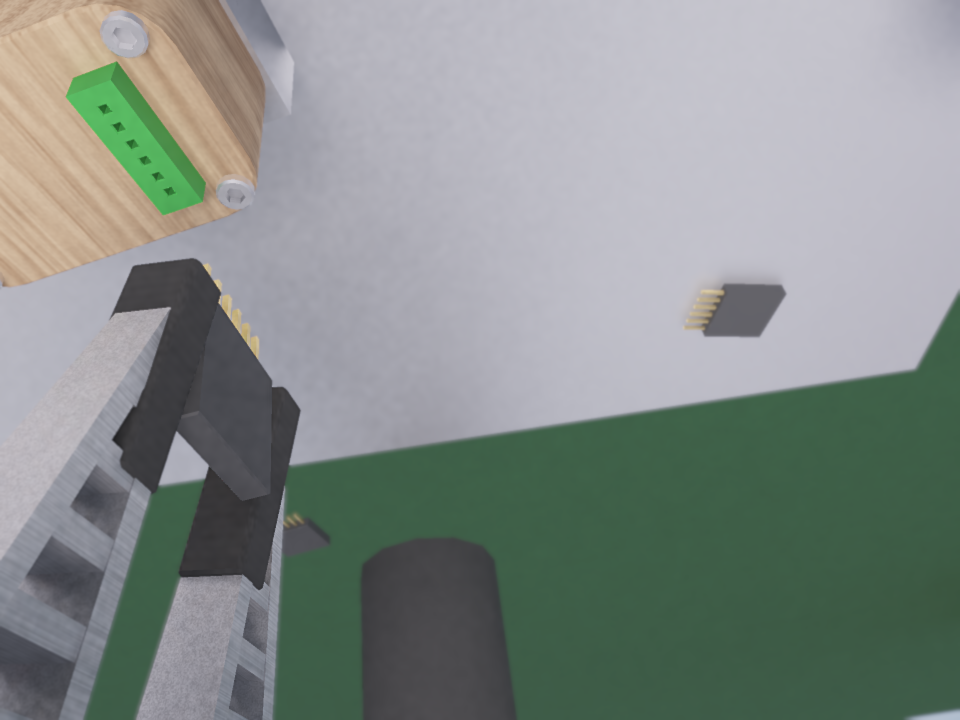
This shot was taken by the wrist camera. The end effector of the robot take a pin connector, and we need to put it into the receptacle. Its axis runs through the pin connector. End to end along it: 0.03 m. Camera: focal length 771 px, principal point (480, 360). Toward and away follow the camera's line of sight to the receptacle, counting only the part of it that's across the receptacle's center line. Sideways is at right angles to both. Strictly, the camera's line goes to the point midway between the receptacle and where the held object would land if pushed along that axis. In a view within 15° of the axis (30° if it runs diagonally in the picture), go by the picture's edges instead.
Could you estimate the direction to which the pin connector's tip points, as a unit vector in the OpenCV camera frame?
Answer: [-0.16, -0.76, 0.63]

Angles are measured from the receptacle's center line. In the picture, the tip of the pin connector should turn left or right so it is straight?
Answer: right

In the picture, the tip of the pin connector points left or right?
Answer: left

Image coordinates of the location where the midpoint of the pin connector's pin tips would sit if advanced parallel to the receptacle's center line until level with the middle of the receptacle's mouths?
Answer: (243, 203)

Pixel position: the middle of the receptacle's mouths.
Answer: (138, 153)

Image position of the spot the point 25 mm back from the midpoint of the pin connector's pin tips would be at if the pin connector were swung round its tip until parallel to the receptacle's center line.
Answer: (217, 432)

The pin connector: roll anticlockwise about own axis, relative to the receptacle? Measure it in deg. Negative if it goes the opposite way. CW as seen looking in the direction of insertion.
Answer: -5.5

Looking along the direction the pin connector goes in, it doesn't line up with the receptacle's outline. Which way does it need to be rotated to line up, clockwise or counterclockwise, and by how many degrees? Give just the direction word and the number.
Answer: counterclockwise 5.5

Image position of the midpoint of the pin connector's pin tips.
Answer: (232, 304)

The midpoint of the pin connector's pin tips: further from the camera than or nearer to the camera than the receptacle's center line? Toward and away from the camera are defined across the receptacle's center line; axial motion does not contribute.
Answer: further

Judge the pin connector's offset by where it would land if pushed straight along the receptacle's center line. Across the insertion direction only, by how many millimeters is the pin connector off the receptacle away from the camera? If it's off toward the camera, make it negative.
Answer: +5 mm
